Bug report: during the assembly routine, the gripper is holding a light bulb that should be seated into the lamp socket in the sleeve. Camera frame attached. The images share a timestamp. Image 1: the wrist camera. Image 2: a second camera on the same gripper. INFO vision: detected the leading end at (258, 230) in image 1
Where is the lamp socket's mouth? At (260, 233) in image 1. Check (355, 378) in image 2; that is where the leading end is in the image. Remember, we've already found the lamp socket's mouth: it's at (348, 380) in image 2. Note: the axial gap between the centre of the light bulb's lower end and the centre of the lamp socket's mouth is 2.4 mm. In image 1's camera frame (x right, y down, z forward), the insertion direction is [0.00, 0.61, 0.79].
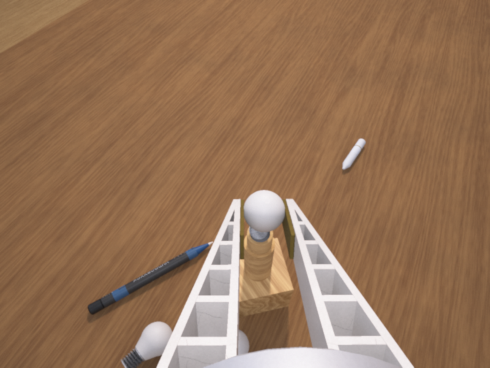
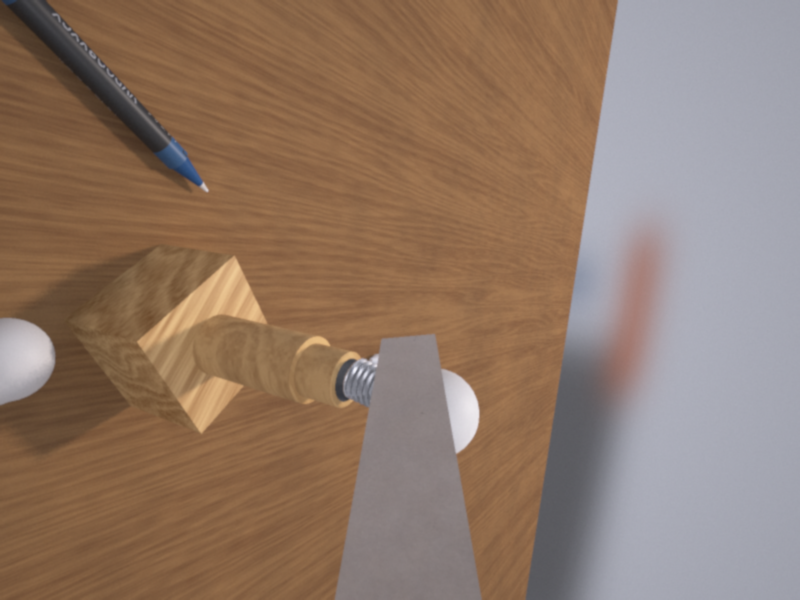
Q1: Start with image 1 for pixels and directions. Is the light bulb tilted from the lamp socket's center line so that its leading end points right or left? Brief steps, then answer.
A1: Leading end at (258, 230)
30 mm back along its center line: (265, 207)
If it were straight, that would be at (259, 203)
The difference has a component of 5.5 px right
At about 1.87 px/mm, that's 5.5 / 1.87 = 2.9 mm
Its back end leans asin(2.9 / 30) = 6° that way, so its leading end points left
Final answer: left
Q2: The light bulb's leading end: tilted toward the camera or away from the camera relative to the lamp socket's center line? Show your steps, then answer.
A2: If it were straight, the light bulb would be seen about 30° from end-on
It's seen about 25° from end-on
Its back end leans 30 - 25 = 5° toward the camera, so its leading end points away from the camera
Final answer: away
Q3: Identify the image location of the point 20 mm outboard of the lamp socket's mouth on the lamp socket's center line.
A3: (261, 215)
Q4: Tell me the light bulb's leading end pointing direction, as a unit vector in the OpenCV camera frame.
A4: [-0.09, 0.53, 0.84]
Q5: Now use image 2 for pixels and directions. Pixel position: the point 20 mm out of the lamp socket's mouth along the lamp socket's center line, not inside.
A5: (410, 396)
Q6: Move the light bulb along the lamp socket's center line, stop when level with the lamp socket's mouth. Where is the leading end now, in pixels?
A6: (348, 376)
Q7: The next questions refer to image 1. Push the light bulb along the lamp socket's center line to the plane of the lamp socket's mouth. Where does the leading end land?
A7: (258, 232)
